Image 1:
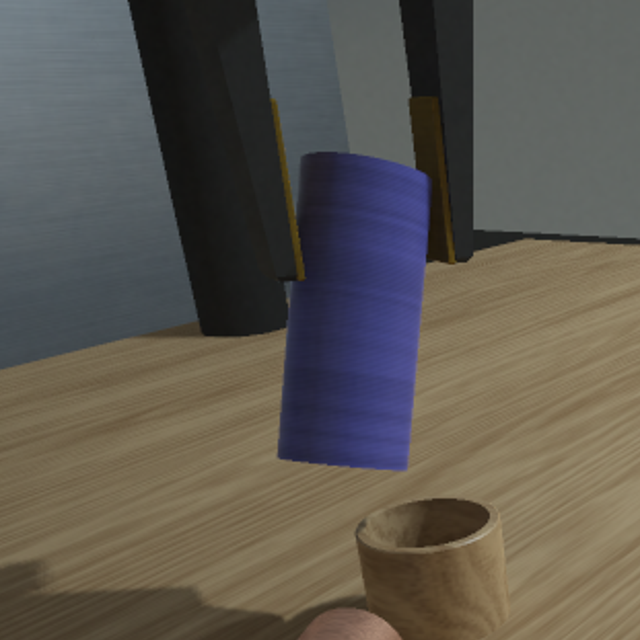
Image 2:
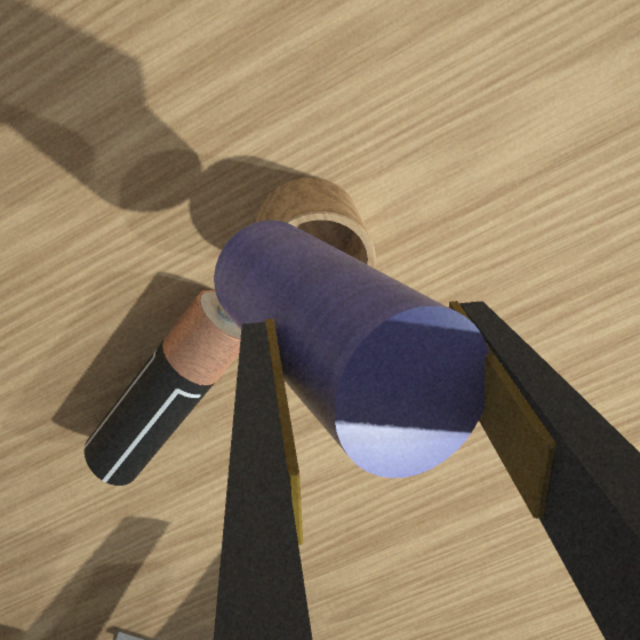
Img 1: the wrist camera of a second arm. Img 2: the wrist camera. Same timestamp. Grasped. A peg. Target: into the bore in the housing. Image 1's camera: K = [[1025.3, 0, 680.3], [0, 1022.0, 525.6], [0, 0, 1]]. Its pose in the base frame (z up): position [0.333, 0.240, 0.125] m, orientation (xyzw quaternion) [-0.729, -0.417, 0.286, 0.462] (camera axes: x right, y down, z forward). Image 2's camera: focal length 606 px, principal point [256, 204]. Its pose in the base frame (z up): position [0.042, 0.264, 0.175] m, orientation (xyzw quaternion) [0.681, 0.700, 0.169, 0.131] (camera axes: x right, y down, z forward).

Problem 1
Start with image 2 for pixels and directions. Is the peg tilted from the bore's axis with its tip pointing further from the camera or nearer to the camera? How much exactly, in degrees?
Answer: 10° further
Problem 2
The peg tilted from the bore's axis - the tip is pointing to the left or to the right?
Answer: Left
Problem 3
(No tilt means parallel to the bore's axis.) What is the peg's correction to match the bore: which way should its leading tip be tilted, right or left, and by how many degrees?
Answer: Right, 19 degrees
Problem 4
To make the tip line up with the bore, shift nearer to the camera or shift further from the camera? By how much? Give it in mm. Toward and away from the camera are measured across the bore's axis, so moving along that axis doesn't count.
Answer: 9 mm further
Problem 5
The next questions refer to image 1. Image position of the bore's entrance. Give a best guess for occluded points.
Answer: [428, 521]
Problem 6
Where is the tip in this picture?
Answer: [343, 464]
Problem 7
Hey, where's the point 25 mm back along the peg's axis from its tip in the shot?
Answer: [353, 347]
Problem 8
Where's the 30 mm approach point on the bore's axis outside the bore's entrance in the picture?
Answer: [409, 391]
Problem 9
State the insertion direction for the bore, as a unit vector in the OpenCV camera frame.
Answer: [0.03, 0.91, 0.41]
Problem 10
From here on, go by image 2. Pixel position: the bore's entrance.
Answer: [317, 265]
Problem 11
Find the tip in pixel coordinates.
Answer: [267, 274]
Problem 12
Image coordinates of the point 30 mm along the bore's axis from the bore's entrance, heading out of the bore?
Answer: [336, 333]
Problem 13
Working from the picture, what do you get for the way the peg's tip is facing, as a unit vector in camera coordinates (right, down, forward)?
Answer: [-0.34, -0.18, 0.93]
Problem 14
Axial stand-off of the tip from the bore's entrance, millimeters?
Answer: 15 mm
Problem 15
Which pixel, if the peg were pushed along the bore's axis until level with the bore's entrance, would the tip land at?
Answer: [263, 244]
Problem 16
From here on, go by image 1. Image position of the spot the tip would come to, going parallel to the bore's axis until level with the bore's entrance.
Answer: [354, 527]
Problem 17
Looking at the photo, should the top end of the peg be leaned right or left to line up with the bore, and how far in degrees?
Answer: Left, 13°
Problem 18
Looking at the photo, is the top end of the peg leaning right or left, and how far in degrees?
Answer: Right, 13°
